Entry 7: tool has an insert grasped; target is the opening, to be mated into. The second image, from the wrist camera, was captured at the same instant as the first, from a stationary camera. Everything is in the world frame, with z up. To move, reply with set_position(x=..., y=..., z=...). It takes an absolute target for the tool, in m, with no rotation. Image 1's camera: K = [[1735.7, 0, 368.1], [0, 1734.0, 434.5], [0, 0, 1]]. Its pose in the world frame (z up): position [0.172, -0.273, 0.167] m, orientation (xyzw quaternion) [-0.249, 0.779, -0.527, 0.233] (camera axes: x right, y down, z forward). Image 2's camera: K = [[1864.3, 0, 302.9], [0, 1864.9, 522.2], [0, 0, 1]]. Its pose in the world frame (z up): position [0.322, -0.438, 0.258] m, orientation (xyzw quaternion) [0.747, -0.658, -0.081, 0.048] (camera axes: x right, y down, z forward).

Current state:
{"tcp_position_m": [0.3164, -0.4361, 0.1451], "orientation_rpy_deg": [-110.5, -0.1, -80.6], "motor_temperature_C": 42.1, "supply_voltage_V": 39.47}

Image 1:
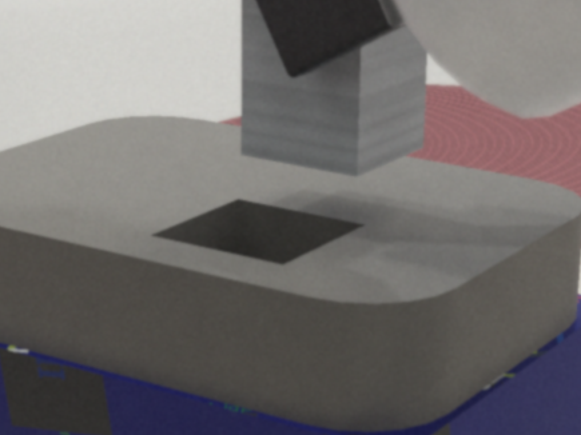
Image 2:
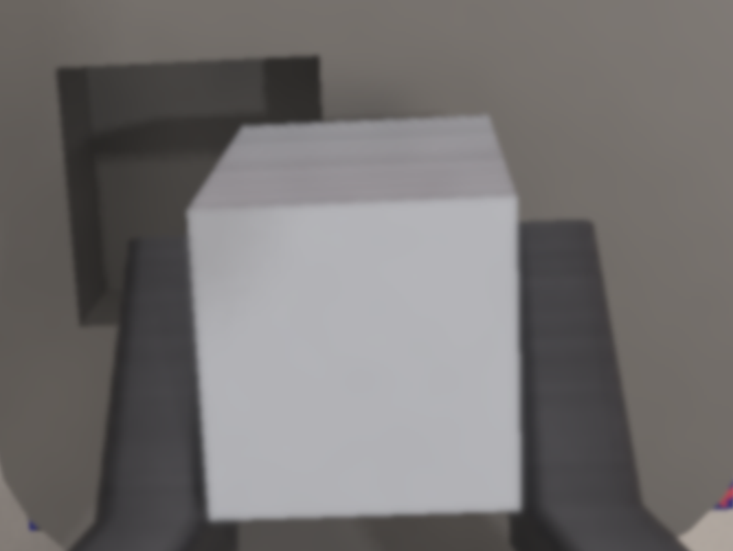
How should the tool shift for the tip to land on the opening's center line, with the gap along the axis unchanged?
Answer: set_position(x=0.3169, y=-0.4231, z=0.1455)

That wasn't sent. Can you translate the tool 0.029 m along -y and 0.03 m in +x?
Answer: set_position(x=0.3464, y=-0.4651, z=0.1451)
